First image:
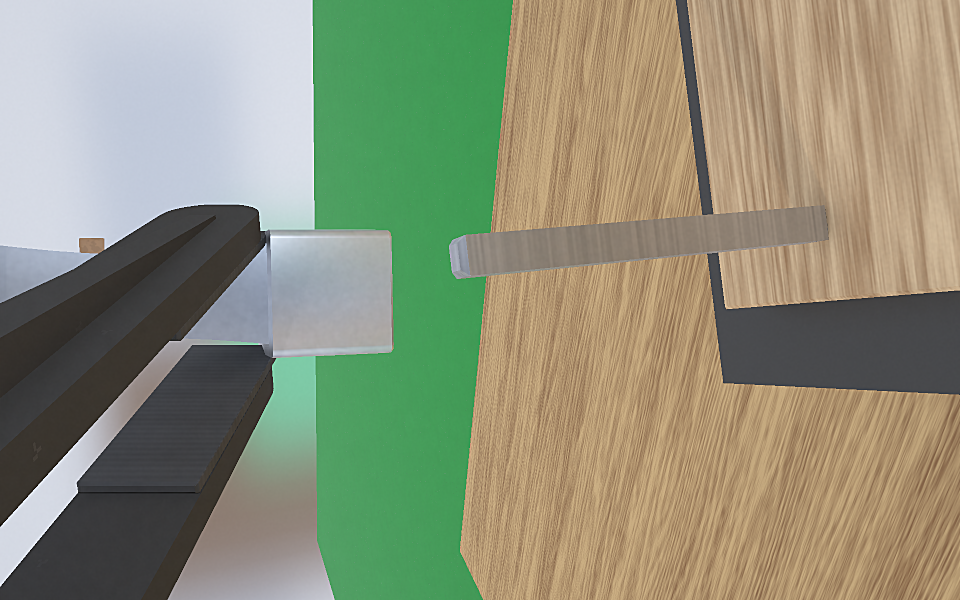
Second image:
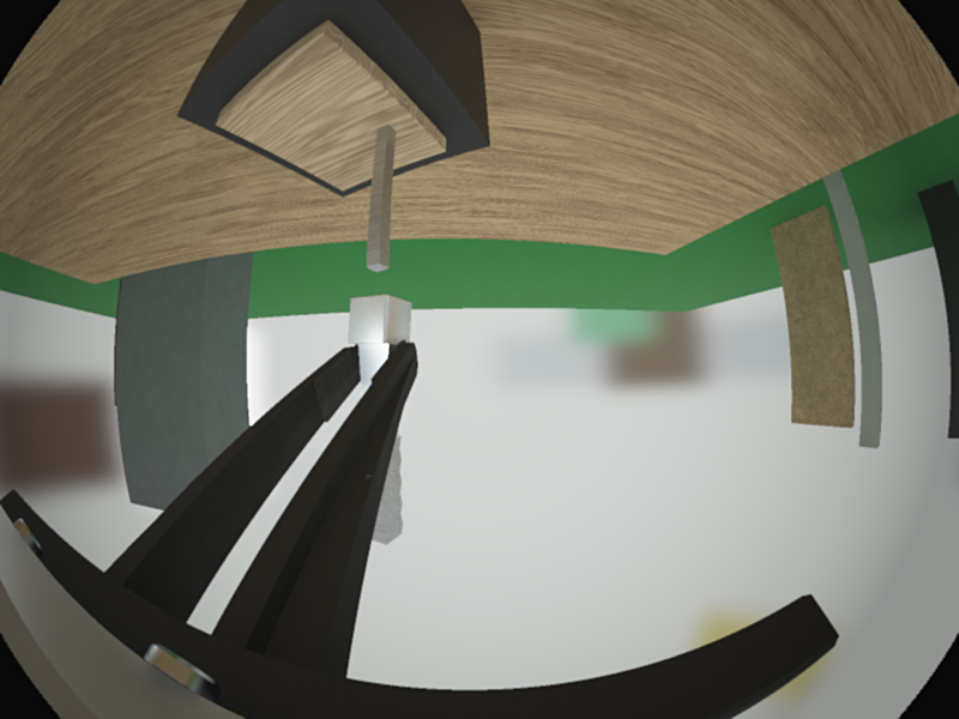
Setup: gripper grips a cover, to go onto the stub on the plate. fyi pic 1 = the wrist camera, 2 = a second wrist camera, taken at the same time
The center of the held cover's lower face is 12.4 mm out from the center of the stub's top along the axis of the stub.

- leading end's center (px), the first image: (378, 291)
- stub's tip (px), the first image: (454, 258)
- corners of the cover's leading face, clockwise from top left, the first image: (363, 237), (391, 229), (394, 353), (366, 346)
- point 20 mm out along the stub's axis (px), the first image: (316, 270)
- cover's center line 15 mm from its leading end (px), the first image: (266, 293)
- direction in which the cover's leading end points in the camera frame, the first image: [0.94, -0.02, 0.35]
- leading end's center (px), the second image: (381, 300)
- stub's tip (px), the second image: (377, 269)
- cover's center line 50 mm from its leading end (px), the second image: (378, 446)
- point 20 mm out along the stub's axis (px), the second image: (377, 324)
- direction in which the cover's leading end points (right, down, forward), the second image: [0.03, -1.00, 0.02]
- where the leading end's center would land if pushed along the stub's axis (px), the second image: (382, 266)
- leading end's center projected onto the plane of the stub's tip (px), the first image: (462, 282)

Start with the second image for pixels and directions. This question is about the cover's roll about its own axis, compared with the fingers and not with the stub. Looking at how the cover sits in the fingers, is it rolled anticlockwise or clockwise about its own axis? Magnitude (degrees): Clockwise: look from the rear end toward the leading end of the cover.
anticlockwise, 17°

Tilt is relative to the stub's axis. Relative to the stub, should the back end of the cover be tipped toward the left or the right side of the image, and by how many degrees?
Toward the right side, 4 degrees

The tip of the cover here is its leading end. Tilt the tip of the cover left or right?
Left

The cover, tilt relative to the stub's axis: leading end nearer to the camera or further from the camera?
nearer

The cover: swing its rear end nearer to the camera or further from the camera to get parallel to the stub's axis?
nearer

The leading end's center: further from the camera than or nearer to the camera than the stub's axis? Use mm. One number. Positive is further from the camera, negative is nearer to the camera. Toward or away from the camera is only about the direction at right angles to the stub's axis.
-4.2

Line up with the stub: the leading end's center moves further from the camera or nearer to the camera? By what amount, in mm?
further, 4.2 mm

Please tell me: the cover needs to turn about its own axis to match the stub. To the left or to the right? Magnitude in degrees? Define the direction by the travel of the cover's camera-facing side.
left, 4°

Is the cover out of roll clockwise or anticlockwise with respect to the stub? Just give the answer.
clockwise

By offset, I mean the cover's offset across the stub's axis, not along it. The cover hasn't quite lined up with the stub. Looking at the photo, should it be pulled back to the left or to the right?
It should be pulled back to the left.

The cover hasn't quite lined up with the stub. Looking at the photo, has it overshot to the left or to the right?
It has overshot to the right.

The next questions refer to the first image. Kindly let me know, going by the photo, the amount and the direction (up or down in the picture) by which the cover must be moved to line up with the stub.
Up, 3.6 mm
